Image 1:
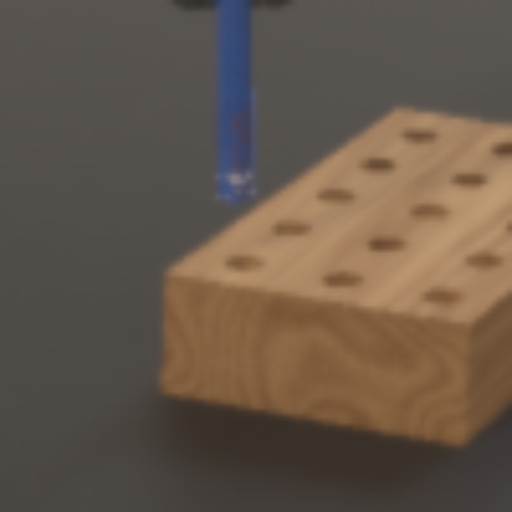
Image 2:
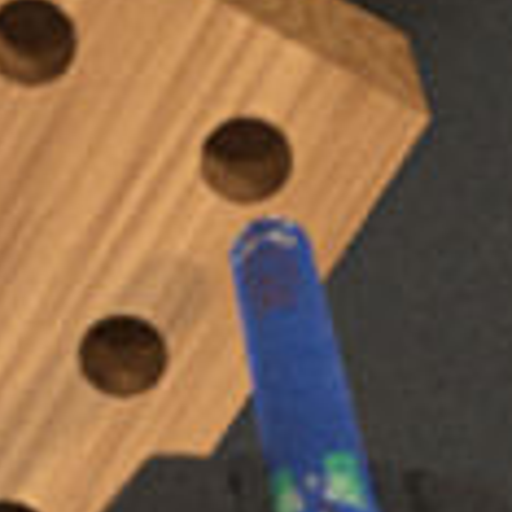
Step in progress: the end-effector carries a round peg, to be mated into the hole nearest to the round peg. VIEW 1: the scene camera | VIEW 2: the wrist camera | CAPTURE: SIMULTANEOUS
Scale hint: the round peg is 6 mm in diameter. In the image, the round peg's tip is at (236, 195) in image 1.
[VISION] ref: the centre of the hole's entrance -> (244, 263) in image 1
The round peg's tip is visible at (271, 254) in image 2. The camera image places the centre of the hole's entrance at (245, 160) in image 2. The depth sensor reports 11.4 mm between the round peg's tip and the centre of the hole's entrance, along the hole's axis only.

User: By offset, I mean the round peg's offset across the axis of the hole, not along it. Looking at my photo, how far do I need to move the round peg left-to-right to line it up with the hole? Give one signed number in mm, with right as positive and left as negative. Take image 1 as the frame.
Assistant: +2 mm
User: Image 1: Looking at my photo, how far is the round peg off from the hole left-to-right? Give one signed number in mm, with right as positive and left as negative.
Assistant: -2 mm
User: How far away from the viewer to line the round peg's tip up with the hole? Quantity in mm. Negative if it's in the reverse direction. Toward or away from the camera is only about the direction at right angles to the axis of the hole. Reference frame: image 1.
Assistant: -3
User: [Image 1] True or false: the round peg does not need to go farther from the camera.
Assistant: True
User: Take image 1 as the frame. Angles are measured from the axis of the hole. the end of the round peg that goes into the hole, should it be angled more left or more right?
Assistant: left
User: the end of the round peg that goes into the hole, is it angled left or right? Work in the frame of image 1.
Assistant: right
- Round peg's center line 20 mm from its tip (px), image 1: (234, 87)
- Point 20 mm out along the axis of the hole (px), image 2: (252, 255)
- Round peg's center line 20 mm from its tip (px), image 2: (294, 367)
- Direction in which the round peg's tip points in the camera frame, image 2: [0.02, -0.37, 0.93]
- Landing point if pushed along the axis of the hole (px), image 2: (266, 200)
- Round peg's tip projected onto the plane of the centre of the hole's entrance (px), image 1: (233, 257)
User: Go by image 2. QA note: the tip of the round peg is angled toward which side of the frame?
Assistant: Left
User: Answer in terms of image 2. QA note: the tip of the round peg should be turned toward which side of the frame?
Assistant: Right
